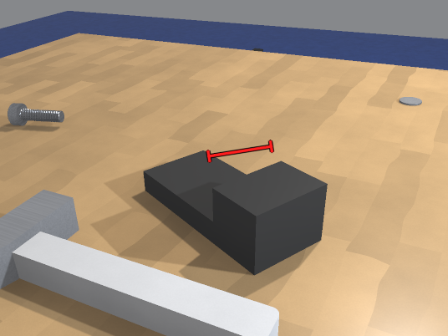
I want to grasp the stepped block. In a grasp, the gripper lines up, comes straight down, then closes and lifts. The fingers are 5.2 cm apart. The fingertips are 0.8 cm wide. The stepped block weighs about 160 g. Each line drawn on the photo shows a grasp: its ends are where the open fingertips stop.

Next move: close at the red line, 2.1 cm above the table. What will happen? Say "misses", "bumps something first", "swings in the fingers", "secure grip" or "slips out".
misses
